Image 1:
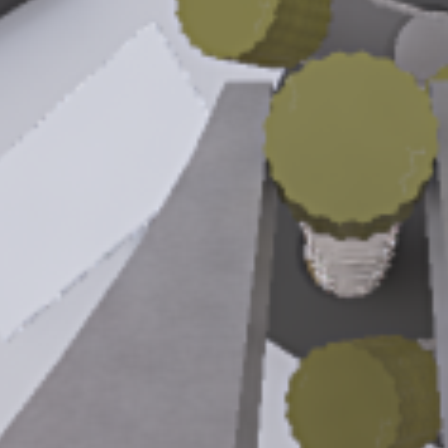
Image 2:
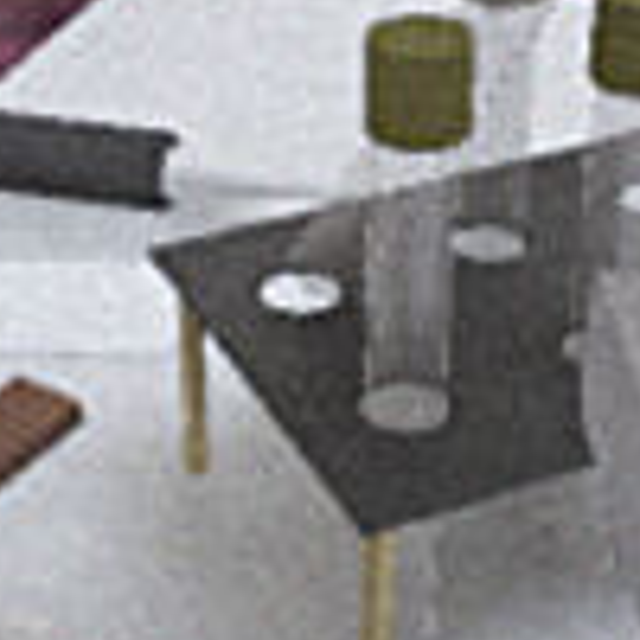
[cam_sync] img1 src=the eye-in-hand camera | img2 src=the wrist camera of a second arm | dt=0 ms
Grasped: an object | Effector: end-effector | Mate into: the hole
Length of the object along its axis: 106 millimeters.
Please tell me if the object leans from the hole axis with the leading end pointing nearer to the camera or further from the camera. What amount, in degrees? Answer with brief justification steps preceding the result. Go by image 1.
Leading end at [350, 259]
50 mm back along its center line: [350, 219]
If it were straight, that would be at [167, 267]
The difference has a component of 160.5 px nearer to the camera
At about 6.94 px/mm, that's 160.5 / 6.94 = 23.1 mm
Its tail end leans asin(23.1 / 50) = 28° that way, so its leading end points further from the camera
Final answer: Further, 28 deg
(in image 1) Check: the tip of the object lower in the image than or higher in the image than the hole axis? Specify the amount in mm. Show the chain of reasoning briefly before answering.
Leading end at [350, 259], hole at [336, 253]
Gap along the axis ≈ 3.9 mm
Pushed straight in, it lands at [362, 258]
Its miss has a component of 6.6 px toward the bottom of the picture
Scale that way ≈ 6.26 px/mm
Offset = 6.6 / 6.26 = 1.1 mm
Final answer: Lower, 1.1 mm
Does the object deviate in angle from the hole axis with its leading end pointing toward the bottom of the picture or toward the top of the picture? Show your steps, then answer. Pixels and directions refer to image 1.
Leading end at [350, 259]
50 mm back along its center line: [350, 219]
If it were straight, that would be at [167, 267]
The difference has a component of 40.1 px toward the top of the picture
At about 8.05 px/mm, that's 40.1 / 8.05 = 5.0 mm
Its tail end leans asin(5.0 / 50) = 6° that way, so its leading end points toward the bottom of the picture
Final answer: Down
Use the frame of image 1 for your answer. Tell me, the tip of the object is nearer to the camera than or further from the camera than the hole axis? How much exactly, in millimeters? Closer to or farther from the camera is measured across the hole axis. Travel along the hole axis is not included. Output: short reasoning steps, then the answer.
Image 1: leading end at [350, 259], hole at [336, 253]
Image 2: leading end at [320, 276], hole at [301, 285]
Let g be the gap along the axis, d the offset away from image 1's camera, and s the offset downward in image 1
s ≈ 1.1 mm
In image 1 it looks -2.2 mm out along the axis: 0.47 g + 0.88 d = -2.2
In image 2 it looks 1.4 mm out along the axis: 0.84 g + 0.31 d - 0.44 s = 1.4
Solving: g = 3.9 mm, d = -4.6 mm
Final answer: Nearer, 4.6 mm
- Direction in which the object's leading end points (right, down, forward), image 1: [0.01, 0.19, 0.98]
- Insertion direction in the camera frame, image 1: [0.47, 0.06, 0.88]
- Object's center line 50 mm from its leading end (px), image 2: [475, 48]
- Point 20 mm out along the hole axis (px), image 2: [301, 179]
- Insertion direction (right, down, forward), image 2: [0.02, 0.83, 0.55]
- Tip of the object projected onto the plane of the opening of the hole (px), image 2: [320, 296]
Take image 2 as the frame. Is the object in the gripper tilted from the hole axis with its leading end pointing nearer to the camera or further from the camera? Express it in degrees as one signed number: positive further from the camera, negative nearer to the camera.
12
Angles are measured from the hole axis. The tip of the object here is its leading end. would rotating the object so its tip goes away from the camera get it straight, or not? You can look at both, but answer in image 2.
no
